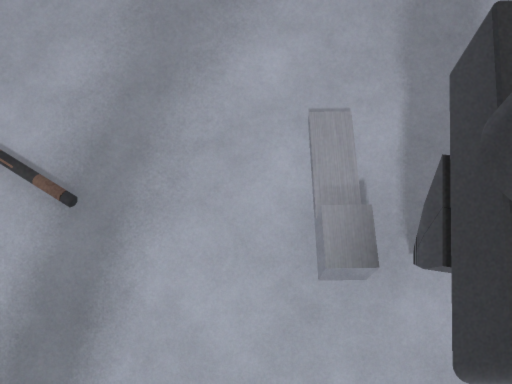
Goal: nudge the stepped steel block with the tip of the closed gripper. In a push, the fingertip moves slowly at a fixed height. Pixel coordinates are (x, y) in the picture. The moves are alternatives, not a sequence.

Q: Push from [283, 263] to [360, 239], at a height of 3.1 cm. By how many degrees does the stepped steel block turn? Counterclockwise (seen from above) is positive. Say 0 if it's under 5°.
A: 21

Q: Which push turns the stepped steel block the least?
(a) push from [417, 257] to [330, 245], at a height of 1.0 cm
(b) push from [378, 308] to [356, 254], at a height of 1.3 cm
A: (b)

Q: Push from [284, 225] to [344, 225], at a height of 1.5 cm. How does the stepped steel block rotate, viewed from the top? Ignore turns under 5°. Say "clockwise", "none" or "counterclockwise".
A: counterclockwise
